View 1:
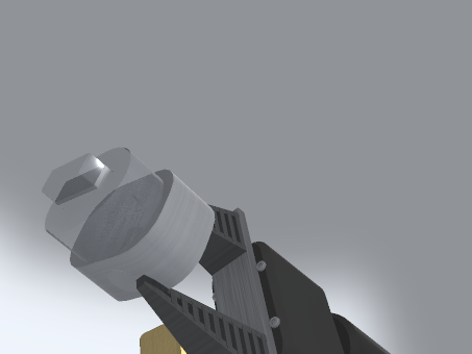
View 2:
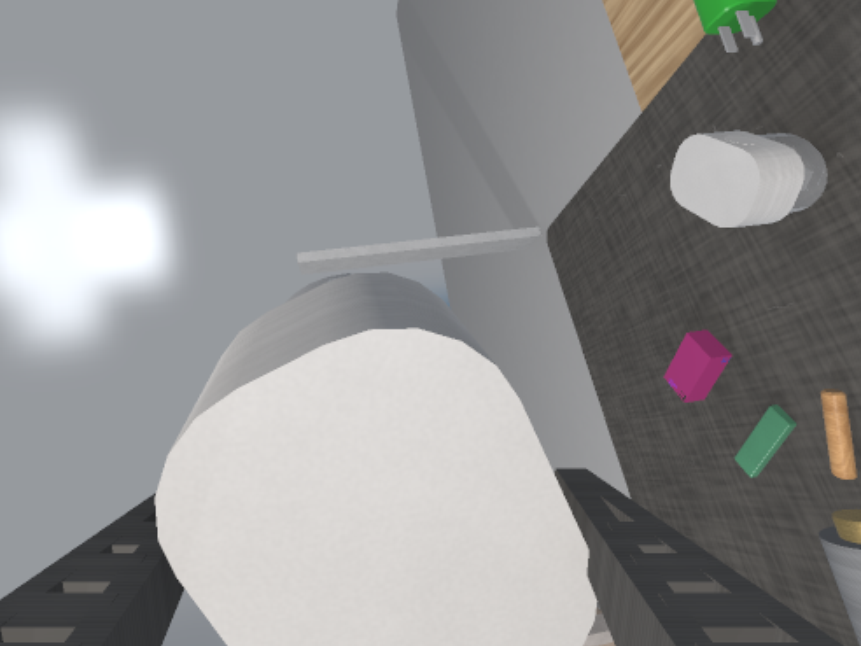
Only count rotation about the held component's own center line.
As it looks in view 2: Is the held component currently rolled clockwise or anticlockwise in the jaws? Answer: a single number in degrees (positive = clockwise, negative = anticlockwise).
-26

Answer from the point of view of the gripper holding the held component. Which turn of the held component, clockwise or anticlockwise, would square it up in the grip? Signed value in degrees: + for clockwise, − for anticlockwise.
26

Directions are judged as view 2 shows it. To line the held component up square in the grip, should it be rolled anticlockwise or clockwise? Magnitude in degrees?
Clockwise, 26°

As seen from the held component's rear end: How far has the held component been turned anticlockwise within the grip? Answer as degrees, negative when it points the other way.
26
